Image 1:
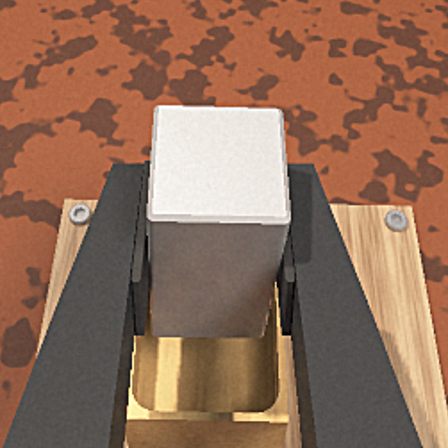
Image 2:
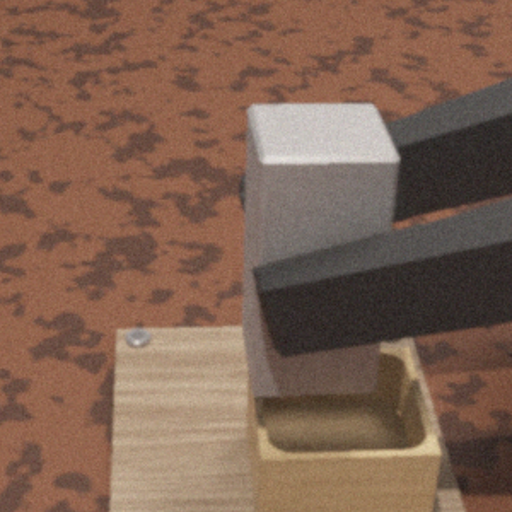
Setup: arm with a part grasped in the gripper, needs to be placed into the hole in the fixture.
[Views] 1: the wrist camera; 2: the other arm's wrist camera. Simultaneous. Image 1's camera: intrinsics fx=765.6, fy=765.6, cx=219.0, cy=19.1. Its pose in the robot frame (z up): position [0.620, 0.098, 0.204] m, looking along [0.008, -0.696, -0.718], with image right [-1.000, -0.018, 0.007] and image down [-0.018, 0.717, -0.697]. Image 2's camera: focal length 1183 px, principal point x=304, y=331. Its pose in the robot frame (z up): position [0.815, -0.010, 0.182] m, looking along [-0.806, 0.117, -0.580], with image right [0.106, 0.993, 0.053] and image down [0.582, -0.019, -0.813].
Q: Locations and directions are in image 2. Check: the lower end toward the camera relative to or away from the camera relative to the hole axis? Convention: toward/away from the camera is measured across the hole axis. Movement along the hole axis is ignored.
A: toward
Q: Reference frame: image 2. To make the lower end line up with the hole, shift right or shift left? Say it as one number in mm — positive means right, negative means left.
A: 7.5
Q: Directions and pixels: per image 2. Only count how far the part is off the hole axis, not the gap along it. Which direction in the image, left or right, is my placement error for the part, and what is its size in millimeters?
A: Left, 7.5 mm
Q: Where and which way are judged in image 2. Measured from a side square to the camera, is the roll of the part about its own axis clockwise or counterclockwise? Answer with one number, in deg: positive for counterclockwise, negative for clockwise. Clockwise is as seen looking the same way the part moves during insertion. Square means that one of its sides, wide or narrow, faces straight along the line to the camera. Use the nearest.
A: 10
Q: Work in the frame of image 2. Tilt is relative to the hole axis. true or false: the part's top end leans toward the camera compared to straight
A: false
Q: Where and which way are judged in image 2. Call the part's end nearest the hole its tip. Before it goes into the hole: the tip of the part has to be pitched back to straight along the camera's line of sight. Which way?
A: Away from the lens
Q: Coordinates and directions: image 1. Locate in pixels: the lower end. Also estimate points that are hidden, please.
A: x=207, y=284
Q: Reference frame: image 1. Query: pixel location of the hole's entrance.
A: x=206, y=336
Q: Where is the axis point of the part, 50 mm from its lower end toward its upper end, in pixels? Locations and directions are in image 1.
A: x=218, y=162
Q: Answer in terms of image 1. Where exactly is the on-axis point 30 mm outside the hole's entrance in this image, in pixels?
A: x=206, y=277
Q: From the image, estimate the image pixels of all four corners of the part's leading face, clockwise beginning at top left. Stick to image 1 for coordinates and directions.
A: x=160, y=237, x=255, y=239, x=259, y=336, x=155, y=334
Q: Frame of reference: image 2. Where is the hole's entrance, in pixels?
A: x=340, y=400
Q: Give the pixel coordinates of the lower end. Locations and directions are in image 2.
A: x=306, y=362
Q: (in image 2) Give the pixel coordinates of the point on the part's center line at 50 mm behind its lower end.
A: x=320, y=135
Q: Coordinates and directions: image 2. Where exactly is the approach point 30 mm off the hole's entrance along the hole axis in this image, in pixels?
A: x=350, y=280
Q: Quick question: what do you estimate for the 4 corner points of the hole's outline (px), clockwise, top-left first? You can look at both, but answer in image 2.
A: x=256, y=355, x=402, y=352, x=431, y=449, x=269, y=454
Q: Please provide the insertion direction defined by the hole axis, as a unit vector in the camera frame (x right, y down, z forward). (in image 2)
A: [-0.05, 0.81, 0.58]
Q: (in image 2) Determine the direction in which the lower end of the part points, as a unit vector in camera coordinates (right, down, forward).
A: [-0.05, 0.84, 0.54]
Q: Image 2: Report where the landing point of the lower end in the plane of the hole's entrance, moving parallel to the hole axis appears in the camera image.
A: x=304, y=400
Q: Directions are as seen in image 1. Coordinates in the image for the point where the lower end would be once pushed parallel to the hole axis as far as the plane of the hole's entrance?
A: x=208, y=304
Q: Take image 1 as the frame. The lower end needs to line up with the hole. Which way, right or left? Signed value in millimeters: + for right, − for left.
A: -0.4
